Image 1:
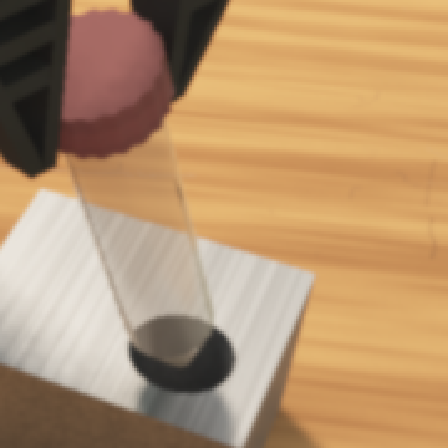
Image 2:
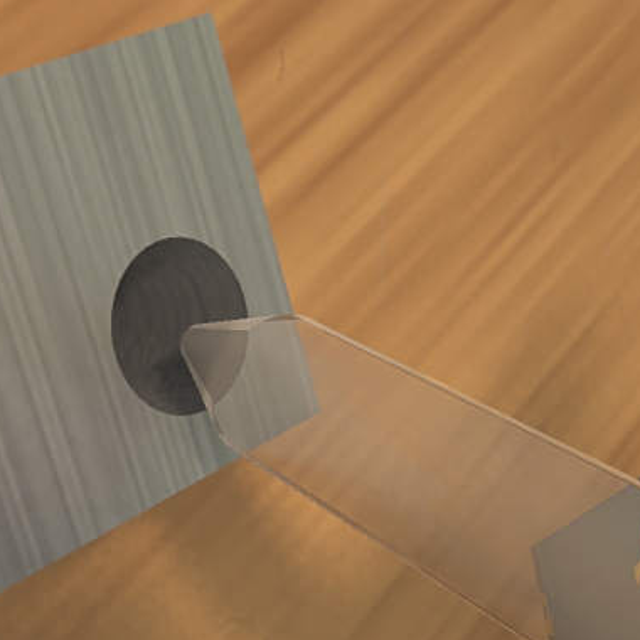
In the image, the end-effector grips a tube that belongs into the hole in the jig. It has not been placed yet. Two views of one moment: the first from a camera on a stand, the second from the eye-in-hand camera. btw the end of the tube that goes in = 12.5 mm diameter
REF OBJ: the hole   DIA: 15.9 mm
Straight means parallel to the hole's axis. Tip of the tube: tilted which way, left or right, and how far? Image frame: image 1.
13° to the right
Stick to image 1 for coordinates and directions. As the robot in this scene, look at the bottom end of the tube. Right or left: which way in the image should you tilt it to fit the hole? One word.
left
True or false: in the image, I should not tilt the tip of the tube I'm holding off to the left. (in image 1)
False
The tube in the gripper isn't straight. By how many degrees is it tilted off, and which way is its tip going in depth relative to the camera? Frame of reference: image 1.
16°, tip away from the camera
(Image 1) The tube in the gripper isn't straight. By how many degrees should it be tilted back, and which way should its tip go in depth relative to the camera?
16°, tip toward the camera
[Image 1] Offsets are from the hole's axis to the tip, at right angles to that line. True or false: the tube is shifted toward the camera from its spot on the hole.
True
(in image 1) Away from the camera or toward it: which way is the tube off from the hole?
toward
